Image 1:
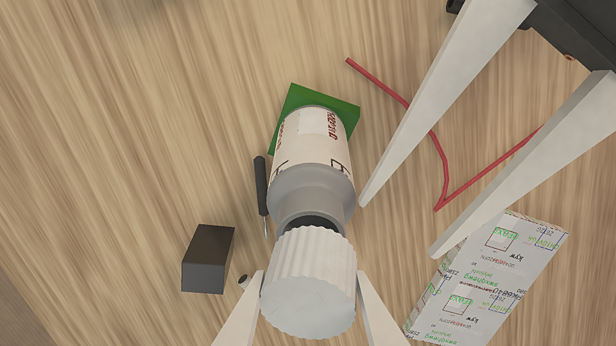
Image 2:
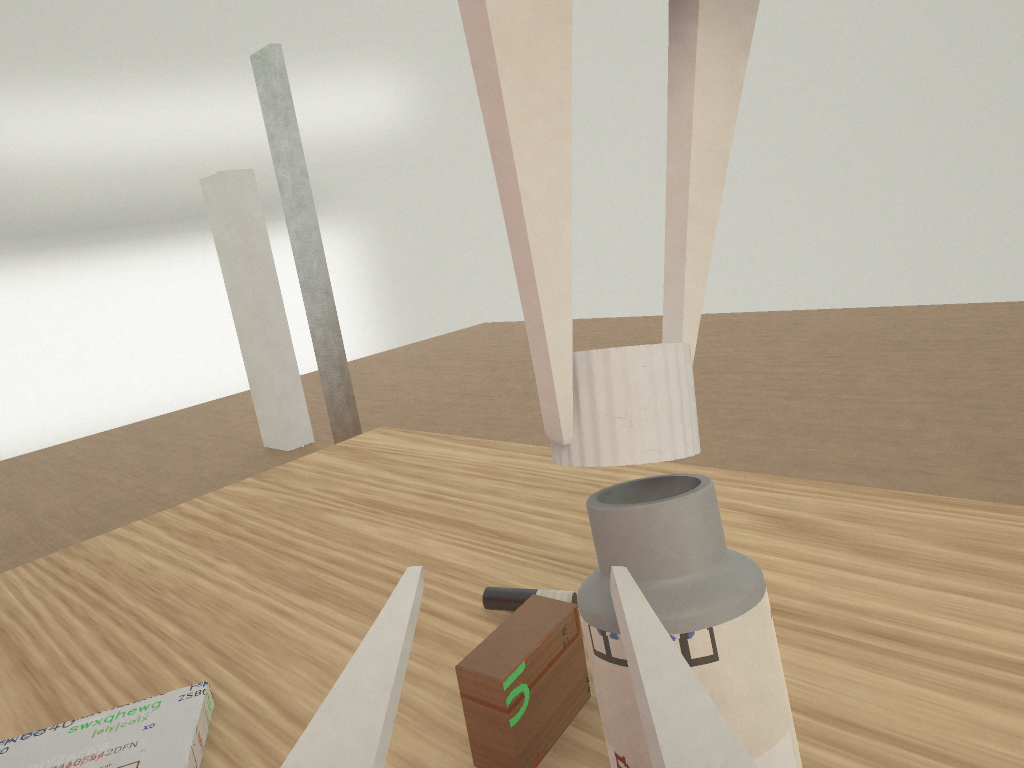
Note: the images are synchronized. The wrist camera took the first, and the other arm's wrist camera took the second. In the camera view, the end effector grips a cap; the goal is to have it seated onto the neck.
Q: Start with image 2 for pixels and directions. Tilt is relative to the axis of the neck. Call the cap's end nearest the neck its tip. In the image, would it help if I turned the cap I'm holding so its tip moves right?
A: Yes

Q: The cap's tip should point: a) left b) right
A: b

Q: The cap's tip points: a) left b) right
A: a

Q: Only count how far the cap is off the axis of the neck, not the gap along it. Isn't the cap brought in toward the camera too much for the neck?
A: No

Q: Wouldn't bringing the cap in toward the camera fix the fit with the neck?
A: Yes

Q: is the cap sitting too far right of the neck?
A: no

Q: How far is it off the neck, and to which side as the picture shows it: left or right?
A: 4.0 mm to the left

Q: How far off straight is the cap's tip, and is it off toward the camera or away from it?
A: 3°, toward the camera

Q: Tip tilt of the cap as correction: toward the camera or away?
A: As correction, the tip should be tilted 3° away from the camera.

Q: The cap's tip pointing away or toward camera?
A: toward
